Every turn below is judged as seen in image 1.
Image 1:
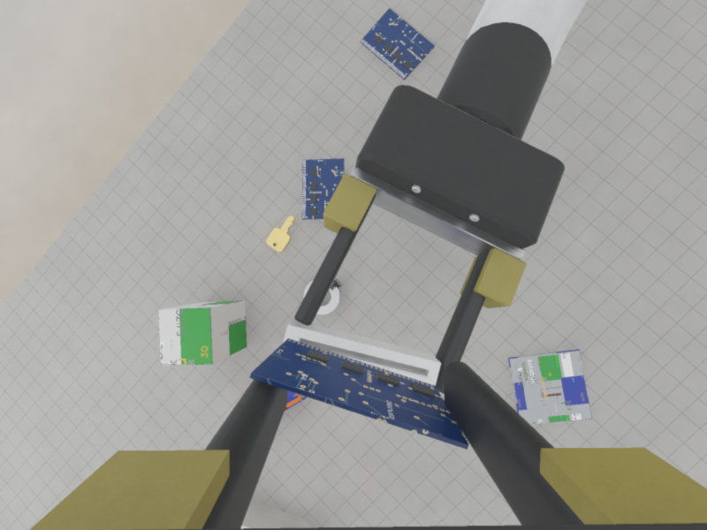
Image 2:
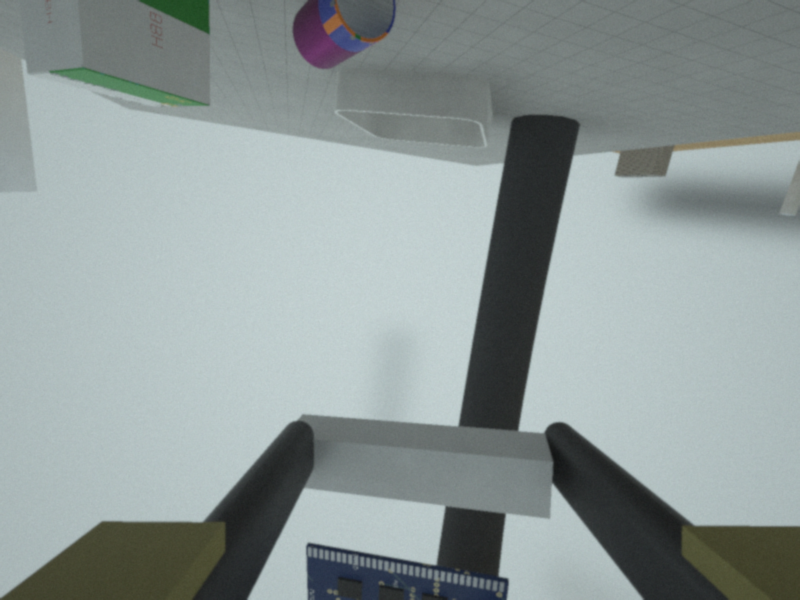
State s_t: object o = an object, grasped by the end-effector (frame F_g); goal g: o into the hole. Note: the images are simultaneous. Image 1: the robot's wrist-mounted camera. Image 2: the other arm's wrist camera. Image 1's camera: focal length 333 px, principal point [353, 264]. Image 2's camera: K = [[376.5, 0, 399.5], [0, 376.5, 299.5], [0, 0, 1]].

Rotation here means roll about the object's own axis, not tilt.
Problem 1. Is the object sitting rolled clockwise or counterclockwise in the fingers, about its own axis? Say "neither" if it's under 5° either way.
clockwise
